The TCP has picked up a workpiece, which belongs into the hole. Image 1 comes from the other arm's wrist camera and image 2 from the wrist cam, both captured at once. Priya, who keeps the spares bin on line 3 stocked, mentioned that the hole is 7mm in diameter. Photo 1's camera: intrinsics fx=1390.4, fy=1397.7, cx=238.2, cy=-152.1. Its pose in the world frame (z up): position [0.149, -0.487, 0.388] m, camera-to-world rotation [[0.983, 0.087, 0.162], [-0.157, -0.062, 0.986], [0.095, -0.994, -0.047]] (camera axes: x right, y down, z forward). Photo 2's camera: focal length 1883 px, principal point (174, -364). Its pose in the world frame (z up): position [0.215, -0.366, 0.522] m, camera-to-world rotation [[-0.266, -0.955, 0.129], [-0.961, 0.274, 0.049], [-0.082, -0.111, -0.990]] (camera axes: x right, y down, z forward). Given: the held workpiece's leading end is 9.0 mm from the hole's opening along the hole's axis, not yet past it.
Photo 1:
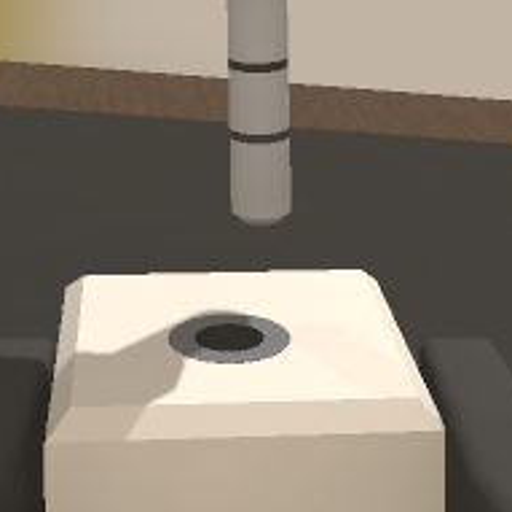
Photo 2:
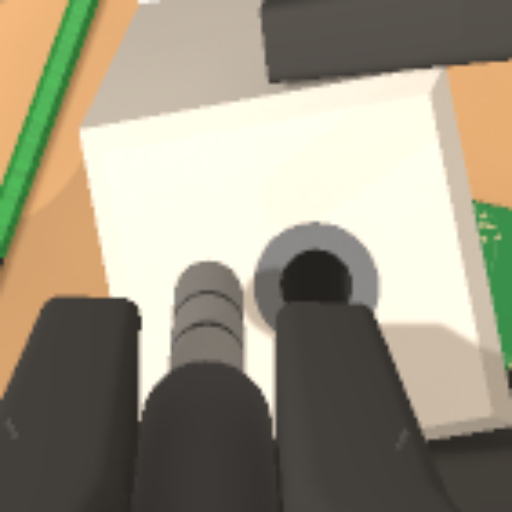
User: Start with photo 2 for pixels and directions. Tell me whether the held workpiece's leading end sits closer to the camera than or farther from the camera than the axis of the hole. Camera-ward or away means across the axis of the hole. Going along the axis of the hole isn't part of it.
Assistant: Closer
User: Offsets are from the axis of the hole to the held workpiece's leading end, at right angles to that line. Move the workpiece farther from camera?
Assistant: Yes
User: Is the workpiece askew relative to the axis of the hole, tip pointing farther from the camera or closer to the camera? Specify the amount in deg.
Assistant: Closer, 1°
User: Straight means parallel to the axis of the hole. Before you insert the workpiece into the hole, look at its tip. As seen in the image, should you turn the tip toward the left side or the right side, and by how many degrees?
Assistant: The right side, 2 degrees
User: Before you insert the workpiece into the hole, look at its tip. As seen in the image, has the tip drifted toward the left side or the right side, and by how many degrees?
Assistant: The left side, 2 degrees
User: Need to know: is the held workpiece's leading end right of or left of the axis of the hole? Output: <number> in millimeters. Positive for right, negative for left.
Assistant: -10
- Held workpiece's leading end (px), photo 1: (261, 217)
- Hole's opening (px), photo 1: (229, 337)
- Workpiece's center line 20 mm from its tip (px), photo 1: (257, 32)
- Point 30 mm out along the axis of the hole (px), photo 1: (230, 39)
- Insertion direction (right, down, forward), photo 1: [0.00, 1.00, 0.05]
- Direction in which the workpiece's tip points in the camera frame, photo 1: [0.02, 1.00, 0.09]
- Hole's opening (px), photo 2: (316, 285)
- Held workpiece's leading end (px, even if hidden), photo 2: (208, 291)
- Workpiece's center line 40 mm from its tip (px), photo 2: (205, 484)
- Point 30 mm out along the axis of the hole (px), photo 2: (320, 404)
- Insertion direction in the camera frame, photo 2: [0.07, 0.02, 1.00]
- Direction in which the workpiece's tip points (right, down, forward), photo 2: [0.02, 0.00, 1.00]
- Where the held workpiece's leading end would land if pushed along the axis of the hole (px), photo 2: (212, 261)
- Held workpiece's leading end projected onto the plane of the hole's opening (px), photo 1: (260, 301)
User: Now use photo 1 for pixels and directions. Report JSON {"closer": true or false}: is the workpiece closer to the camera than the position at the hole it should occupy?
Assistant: {"closer": false}
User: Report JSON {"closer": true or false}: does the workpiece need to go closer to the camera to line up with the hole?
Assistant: {"closer": true}
